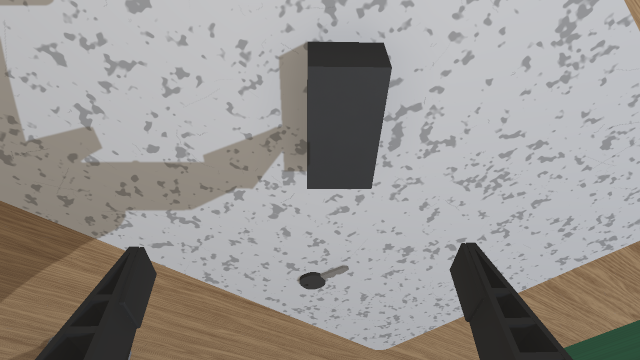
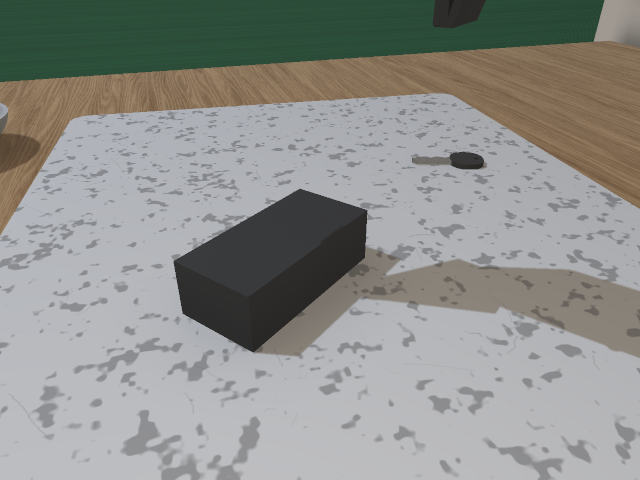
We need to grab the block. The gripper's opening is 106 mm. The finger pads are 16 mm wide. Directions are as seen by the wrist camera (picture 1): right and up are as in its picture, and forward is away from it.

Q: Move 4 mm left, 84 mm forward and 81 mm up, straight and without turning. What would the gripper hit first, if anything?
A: Nothing

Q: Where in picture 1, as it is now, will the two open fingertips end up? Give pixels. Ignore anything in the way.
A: (209, 84) and (397, 85)
